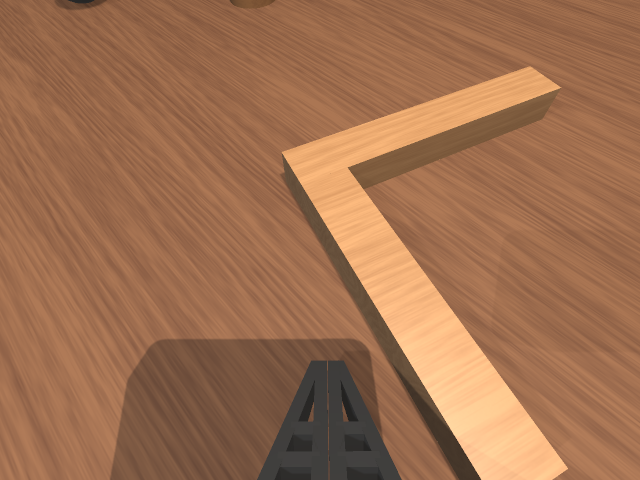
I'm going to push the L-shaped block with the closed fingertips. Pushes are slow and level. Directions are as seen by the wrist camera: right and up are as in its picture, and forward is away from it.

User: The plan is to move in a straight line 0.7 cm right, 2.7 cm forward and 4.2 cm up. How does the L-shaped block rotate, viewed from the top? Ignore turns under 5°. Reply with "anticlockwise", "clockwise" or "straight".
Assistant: straight

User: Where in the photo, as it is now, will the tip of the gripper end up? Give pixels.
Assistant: (345, 226)

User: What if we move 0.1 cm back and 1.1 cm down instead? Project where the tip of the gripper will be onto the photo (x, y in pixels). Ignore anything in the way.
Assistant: (327, 405)

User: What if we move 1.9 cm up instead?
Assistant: (327, 300)

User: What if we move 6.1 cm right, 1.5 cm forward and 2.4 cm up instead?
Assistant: (508, 280)

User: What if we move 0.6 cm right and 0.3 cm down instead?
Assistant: (347, 374)
